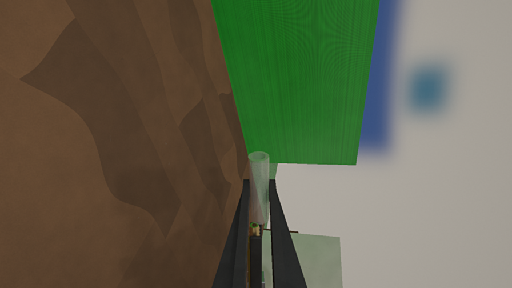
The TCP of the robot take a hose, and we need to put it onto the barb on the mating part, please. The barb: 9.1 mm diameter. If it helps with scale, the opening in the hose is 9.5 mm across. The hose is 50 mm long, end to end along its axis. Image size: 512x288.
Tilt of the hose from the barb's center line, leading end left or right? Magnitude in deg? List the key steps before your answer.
Leading end at [260, 218]
50 mm back along its center line: [258, 156]
If it were straight, that would be at [260, 155]
The difference has a component of 1.7 px left
At about 1.56 px/mm, that's 1.7 / 1.56 = 1.1 mm
Its back end leans asin(1.1 / 50) = 1° that way, so its leading end points right
Answer: right, 1°
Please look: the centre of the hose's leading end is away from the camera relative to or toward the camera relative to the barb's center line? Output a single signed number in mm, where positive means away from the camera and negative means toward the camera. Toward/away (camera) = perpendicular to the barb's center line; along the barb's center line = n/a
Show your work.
Leading end at [260, 218], barb at [254, 225]
Gap along the axis ≈ 27.1 mm
Pushed straight on, it lands at [260, 246]
Its miss has a component of 21.3 px toward the camera
Scale that way ≈ 0.91 px/mm
Offset = 21.3 / 0.91 = 23.4 mm
Answer: -23.4
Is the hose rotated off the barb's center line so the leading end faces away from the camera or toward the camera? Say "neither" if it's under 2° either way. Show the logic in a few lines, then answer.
Leading end at [260, 218]
50 mm back along its center line: [258, 156]
If it were straight, that would be at [260, 155]
The difference has a component of 0.6 px toward the camera
At about 0.7 px/mm, that's 0.6 / 0.7 = 0.9 mm
Its back end leans asin(0.9 / 50) = 1° that way, so its leading end points away from the camera
Answer: neither
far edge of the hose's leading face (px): [260, 211]
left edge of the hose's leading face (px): [250, 218]
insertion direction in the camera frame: [0.00, 0.92, 0.39]
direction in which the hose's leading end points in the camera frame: [0.02, 0.91, 0.41]
